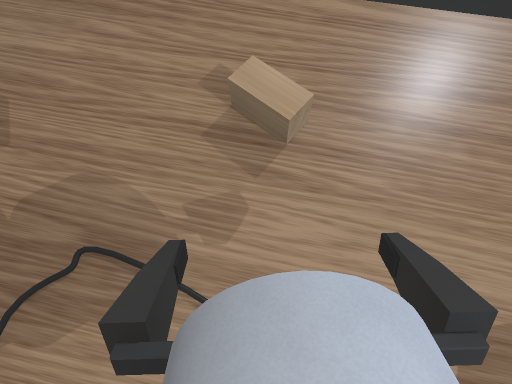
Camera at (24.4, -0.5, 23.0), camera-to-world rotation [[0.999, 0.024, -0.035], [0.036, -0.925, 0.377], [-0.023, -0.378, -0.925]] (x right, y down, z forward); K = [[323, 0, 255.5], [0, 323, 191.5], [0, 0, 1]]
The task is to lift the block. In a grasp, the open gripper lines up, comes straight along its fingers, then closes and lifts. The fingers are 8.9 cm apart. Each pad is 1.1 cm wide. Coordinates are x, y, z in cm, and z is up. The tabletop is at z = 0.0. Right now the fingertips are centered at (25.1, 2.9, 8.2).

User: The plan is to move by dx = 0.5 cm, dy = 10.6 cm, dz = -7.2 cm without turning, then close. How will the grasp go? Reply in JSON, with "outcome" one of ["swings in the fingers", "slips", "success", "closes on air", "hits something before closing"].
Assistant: {"outcome": "slips"}

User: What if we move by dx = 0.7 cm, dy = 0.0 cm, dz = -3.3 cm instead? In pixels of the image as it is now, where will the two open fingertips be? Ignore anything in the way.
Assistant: (211, 261) and (371, 256)

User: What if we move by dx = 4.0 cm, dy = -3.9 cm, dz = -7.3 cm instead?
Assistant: (269, 338) and (412, 334)
